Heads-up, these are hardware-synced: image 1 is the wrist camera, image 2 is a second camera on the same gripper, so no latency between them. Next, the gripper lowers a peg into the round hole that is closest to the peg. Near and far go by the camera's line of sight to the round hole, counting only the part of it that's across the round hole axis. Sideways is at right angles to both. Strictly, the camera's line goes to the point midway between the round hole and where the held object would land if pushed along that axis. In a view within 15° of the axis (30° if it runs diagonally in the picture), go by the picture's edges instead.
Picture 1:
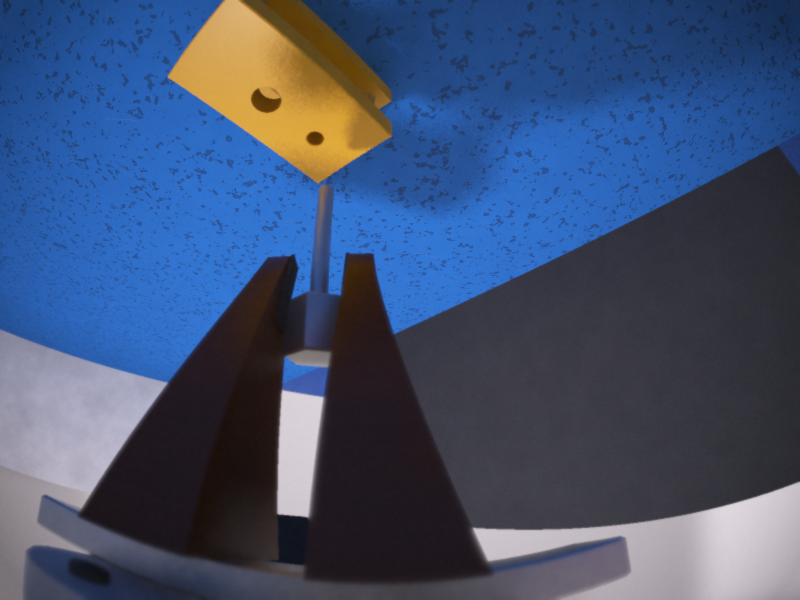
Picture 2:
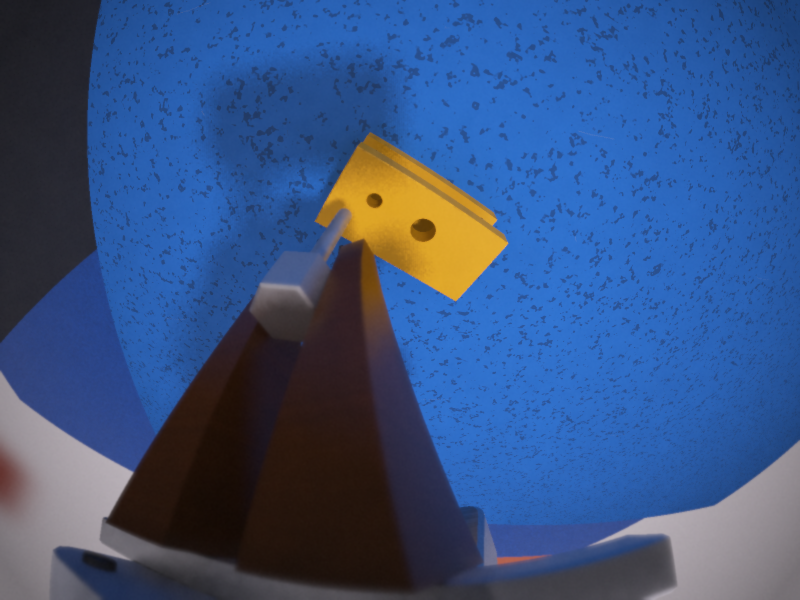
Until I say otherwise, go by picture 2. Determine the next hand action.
Swing the peg's tail end 2.4 degrees right, pivoting on its leading end. Move the peg 6 mm right. Then guide it straight in.
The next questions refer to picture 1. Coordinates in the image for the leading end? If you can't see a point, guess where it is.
(326, 190)
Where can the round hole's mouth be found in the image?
(315, 139)
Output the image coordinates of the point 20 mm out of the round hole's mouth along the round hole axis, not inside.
(304, 186)
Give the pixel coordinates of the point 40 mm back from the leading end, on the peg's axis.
(317, 336)
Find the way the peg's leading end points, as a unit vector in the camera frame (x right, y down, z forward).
[-0.06, -0.91, 0.42]
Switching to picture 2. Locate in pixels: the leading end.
(344, 215)
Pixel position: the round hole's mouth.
(374, 201)
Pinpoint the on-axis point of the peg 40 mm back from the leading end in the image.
(293, 299)
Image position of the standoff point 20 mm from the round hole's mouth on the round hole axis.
(365, 226)
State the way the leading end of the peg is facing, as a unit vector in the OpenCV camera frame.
[0.09, -0.59, 0.80]
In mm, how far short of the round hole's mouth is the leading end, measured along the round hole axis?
18 mm
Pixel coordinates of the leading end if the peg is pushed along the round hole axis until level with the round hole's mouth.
(355, 194)
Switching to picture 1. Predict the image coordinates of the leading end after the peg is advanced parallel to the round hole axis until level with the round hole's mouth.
(333, 149)
